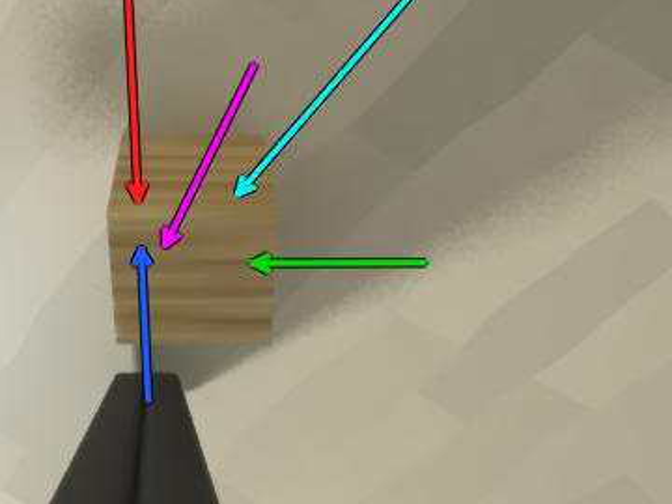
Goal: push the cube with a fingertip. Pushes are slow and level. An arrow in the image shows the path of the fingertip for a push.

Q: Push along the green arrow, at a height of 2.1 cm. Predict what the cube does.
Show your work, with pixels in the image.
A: The push goes from (424, 262) to (253, 263).
In the image, it goes mostly left.
The center of mass is at (192, 234). Projected to the push's height, it's at (192, 262).
The push's line passes through the center of mass.
Pushing left, through the center of mass, slides it with almost no turn.
Answer: It slides along with almost no turn.
